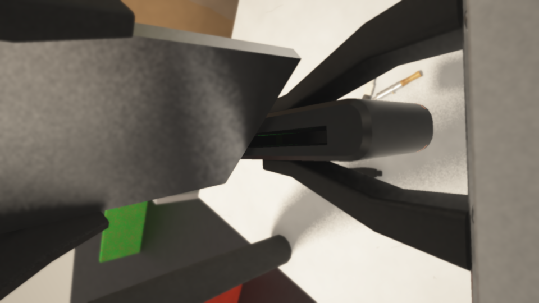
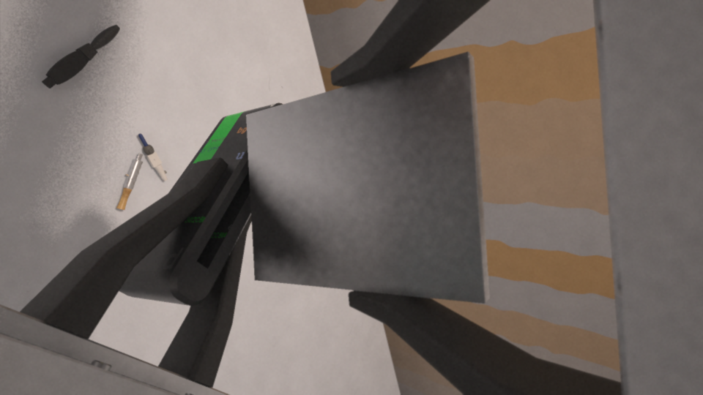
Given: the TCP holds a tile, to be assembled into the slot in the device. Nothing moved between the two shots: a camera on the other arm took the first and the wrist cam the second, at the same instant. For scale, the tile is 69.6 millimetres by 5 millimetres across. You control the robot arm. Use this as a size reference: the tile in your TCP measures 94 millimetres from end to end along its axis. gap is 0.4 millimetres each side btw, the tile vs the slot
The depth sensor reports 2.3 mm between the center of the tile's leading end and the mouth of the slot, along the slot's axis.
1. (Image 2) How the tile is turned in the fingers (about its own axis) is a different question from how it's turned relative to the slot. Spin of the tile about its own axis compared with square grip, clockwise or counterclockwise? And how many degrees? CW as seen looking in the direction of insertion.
2° clockwise
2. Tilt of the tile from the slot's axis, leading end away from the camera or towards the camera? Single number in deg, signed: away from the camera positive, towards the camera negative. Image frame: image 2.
+4
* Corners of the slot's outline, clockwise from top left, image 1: [217, 137], [326, 125], [327, 145], [217, 149]
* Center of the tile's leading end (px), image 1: [253, 129]
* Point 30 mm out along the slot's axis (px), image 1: [185, 144]
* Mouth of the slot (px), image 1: [258, 140]
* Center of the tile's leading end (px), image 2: [254, 197]
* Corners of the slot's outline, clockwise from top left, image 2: [273, 128], [280, 137], [207, 269], [196, 261]
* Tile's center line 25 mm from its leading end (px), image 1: [193, 134]
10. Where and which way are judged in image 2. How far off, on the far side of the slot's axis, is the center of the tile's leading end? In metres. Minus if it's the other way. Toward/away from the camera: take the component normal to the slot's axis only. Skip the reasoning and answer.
+0.0032
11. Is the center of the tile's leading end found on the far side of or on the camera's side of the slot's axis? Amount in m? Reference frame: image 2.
0.0032 m to the far side
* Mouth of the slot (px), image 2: [244, 190]
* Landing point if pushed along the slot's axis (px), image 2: [250, 197]
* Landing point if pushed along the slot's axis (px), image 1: [258, 129]
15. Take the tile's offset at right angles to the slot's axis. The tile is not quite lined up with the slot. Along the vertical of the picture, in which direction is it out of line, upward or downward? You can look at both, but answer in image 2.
Downward
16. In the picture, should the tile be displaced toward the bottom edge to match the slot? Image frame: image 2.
No
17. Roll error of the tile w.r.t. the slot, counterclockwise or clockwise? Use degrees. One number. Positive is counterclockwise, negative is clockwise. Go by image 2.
+39
